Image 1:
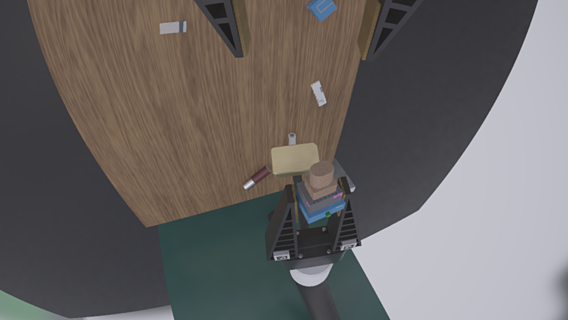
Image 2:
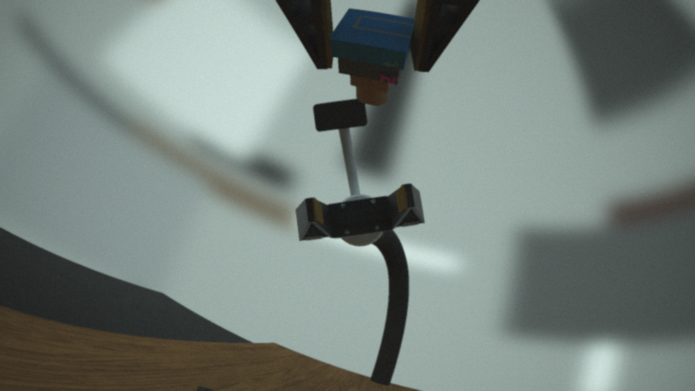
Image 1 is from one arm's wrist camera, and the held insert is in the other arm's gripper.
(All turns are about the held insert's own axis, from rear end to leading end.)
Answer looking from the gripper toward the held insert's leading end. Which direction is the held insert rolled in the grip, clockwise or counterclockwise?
Clockwise

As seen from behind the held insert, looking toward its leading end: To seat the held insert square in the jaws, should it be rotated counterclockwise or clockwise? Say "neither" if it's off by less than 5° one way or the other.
Counterclockwise

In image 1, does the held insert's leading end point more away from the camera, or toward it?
Toward
